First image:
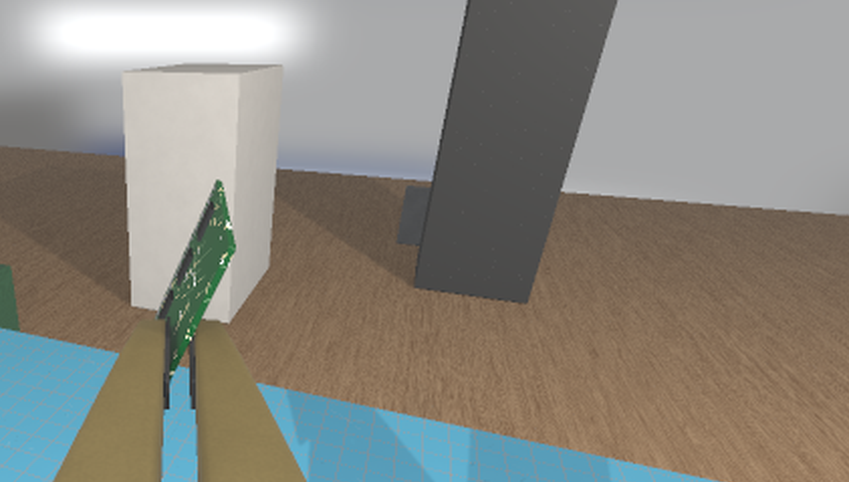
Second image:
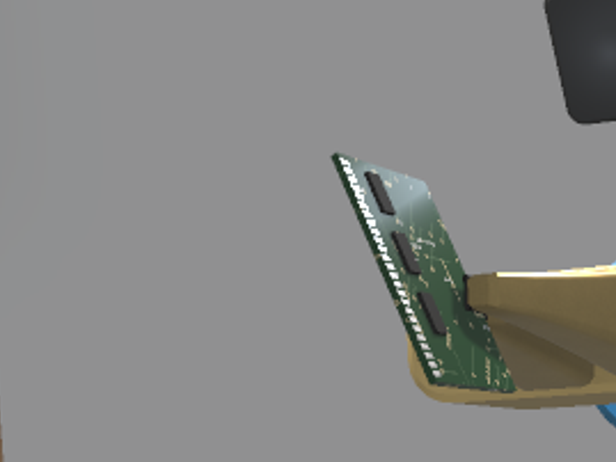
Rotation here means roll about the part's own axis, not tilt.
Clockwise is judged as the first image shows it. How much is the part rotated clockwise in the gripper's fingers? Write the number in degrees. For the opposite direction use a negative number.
22
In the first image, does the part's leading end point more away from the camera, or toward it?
Away
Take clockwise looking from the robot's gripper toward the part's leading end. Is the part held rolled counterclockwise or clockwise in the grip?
Clockwise
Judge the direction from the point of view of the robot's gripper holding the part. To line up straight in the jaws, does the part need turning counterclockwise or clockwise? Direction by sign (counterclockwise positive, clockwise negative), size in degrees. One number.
22
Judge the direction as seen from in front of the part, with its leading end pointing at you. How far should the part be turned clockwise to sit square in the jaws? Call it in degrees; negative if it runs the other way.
22
